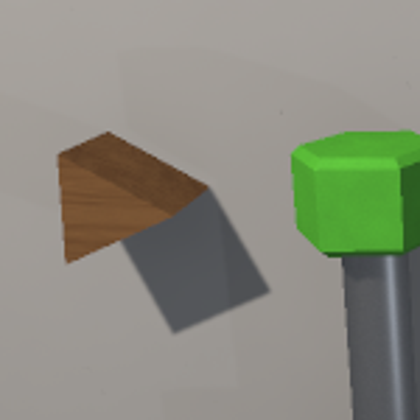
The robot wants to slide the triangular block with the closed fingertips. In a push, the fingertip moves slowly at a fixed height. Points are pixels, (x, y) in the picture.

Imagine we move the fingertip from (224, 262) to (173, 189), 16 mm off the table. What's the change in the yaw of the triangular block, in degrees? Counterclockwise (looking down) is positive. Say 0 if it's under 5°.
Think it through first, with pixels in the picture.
In the picture, it goes mostly up.
The center of mass is at (122, 197).
The push's line passes right of the center of mass.
Pushing up, right of the center of mass, turns it counterclockwise.
Answer: 32
